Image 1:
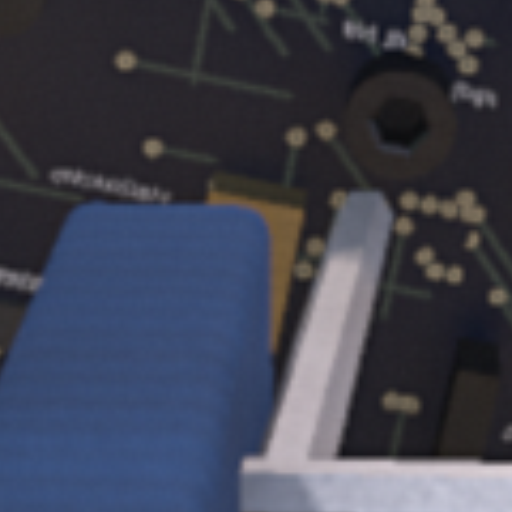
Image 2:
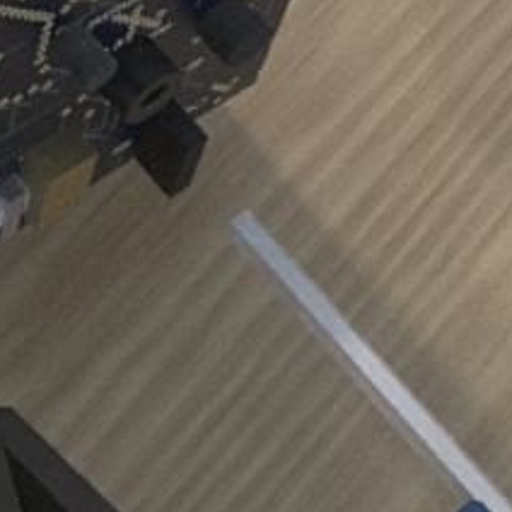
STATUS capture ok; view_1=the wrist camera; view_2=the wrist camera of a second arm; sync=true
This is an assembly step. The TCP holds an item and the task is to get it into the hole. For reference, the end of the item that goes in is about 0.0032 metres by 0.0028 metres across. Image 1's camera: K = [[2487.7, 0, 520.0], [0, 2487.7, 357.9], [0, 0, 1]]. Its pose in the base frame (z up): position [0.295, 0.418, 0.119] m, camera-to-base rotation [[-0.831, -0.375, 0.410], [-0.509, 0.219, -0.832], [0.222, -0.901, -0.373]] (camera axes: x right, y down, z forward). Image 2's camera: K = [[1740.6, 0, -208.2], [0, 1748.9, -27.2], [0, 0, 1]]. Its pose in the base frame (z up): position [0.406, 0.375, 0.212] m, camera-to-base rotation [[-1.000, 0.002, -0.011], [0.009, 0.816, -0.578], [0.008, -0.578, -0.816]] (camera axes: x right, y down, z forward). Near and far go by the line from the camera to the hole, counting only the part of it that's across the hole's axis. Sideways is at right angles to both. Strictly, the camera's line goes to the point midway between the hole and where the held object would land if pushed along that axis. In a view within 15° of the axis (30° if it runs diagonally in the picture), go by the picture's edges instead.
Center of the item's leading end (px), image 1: [365, 214]
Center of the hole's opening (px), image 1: [399, 125]
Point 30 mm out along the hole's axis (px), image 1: [387, 302]
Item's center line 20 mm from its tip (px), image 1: [338, 308]
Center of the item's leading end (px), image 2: [235, 220]
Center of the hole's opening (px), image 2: [154, 97]
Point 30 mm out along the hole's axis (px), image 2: [382, 350]
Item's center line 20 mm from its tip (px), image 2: [389, 394]
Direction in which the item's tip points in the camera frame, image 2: [-0.50, -0.65, 0.57]
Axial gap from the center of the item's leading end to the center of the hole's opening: 13 mm
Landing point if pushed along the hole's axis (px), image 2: [140, 113]
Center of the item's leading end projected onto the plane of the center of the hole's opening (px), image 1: [372, 143]
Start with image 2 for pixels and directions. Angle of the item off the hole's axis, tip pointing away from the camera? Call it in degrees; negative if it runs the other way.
6
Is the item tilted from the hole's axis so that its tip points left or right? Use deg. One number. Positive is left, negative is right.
0
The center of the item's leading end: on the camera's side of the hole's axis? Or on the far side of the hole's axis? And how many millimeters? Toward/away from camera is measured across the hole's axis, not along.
1 mm to the far side
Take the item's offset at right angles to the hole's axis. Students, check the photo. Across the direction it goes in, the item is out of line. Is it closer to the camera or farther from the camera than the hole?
Farther
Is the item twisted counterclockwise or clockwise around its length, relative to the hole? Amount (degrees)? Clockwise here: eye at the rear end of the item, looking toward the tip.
11° counterclockwise
